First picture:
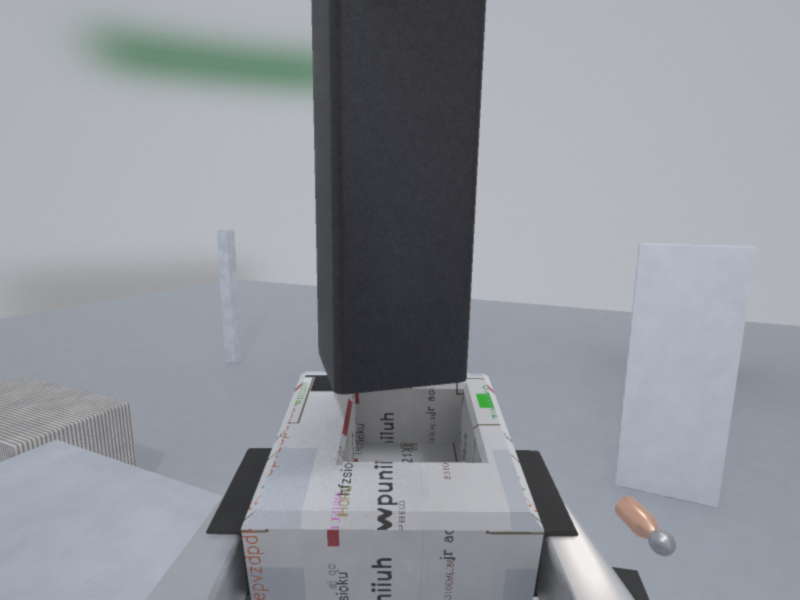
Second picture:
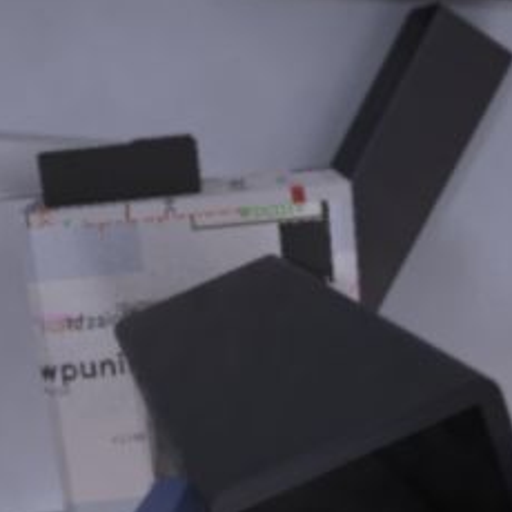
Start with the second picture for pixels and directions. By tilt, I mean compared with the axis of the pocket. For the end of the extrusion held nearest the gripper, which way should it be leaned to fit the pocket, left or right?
left
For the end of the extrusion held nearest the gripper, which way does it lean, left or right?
right
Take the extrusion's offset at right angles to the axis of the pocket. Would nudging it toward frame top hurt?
Yes
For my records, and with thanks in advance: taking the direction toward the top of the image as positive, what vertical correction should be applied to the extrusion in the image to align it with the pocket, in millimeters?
-6.1 mm
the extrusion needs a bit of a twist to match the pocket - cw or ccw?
cw
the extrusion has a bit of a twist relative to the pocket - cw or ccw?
ccw
